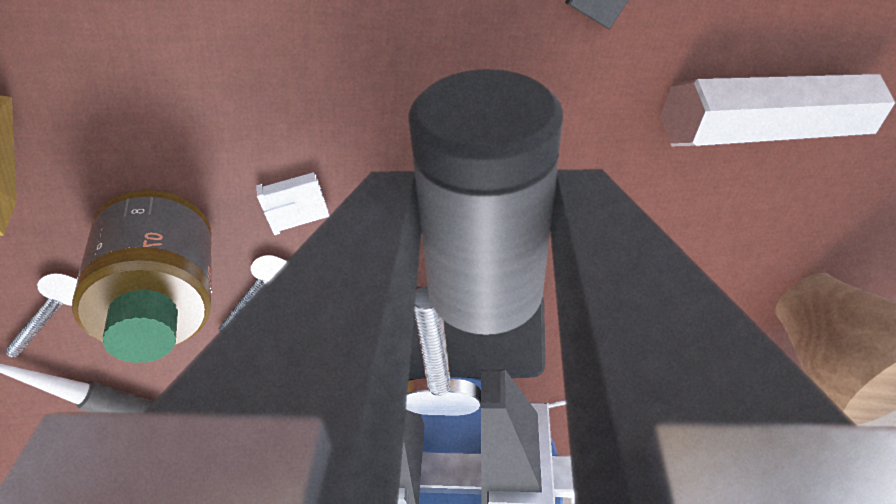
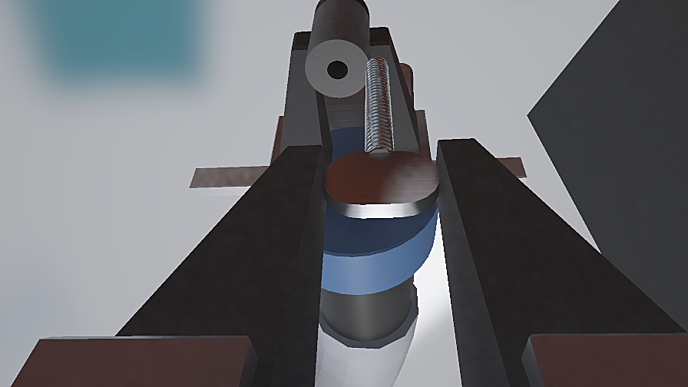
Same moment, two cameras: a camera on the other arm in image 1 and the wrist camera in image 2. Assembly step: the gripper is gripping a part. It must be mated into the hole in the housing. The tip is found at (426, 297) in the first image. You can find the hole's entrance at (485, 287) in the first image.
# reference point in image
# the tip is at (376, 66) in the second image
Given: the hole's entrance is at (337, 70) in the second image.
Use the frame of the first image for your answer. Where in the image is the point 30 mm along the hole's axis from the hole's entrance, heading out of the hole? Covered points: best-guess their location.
(485, 392)
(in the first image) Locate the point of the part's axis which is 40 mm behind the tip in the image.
(441, 399)
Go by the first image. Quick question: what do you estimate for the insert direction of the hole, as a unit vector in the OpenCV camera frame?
[-0.05, -0.68, -0.73]
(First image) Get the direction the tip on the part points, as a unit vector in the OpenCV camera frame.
[-0.05, -0.62, -0.78]
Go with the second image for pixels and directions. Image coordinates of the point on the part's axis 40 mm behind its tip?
(380, 186)
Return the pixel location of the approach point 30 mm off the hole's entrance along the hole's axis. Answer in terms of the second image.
(330, 148)
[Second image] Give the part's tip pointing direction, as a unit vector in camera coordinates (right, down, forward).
[0.04, -0.67, 0.74]
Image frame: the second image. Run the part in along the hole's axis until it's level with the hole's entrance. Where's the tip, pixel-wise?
(376, 42)
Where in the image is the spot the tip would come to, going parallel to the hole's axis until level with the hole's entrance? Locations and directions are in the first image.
(420, 252)
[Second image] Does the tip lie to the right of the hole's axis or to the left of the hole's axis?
right
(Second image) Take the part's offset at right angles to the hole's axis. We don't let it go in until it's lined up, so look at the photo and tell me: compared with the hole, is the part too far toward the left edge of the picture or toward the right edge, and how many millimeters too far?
Toward the right edge, 9.2 mm
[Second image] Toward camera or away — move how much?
7.6 mm away from the camera.
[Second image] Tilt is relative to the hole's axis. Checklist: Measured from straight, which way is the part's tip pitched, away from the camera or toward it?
The tip is pitched 4° away from the camera.
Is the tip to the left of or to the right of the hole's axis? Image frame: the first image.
left
